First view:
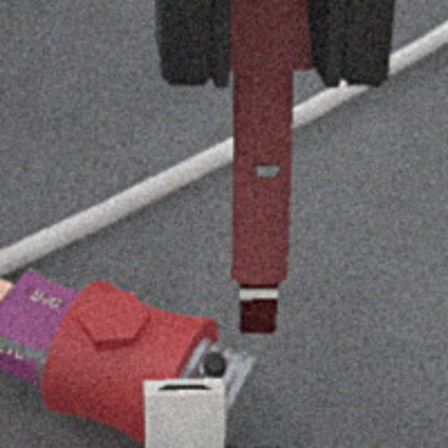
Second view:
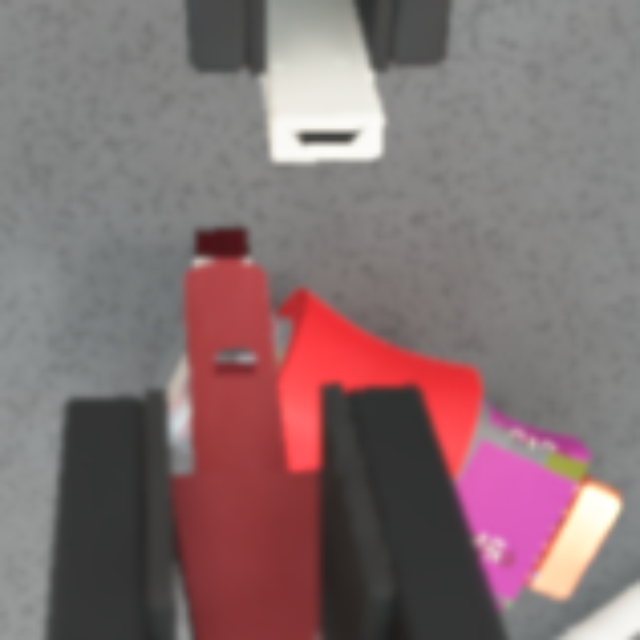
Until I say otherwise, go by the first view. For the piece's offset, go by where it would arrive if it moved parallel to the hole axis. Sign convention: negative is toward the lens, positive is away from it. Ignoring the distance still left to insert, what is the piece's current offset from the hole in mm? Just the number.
7.6
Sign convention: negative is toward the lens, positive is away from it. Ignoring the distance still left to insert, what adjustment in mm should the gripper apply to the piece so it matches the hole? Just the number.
-7.6
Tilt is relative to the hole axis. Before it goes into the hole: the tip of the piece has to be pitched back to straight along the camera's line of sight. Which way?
Toward the lens
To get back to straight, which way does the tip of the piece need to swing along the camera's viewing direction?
Toward the camera
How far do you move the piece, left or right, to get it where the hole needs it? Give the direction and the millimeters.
9.0 mm left
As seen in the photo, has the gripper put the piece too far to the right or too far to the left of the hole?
It has put it too far to the right.
